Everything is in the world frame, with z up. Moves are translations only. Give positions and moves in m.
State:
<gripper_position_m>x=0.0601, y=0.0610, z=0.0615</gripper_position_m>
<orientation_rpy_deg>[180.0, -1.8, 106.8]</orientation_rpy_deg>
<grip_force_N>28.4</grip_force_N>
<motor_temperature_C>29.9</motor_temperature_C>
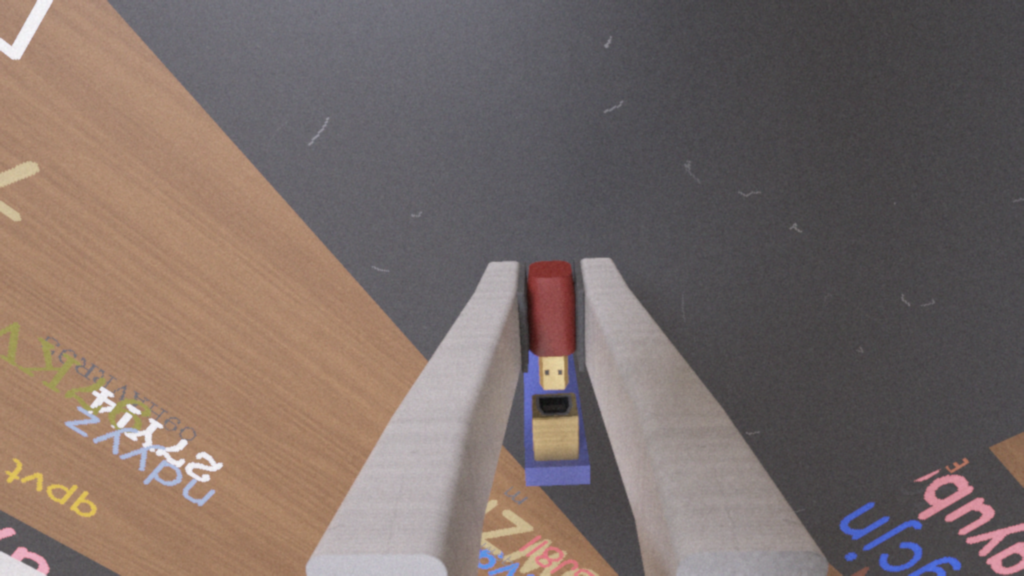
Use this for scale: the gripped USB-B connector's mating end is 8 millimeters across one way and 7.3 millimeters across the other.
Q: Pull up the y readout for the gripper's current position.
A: 0.0610
